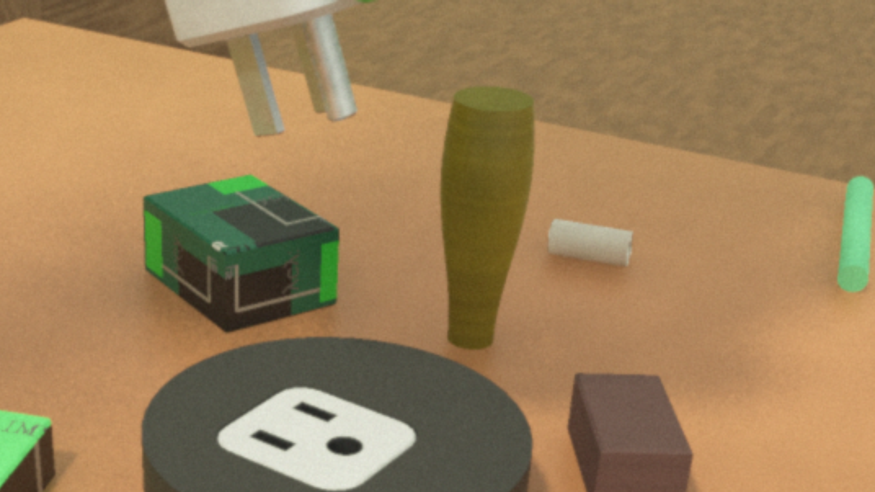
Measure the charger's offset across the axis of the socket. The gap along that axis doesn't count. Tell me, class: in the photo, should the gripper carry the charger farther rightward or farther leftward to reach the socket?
It should carry it farther rightward.

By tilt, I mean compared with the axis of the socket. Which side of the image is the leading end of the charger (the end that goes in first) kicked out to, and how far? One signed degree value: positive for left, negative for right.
-18°

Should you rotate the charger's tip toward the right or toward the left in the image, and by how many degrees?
Toward the left, 18°

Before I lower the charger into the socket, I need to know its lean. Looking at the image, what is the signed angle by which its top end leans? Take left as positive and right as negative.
18°

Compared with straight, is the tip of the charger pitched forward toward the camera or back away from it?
The tip is pitched forward toward the camera.
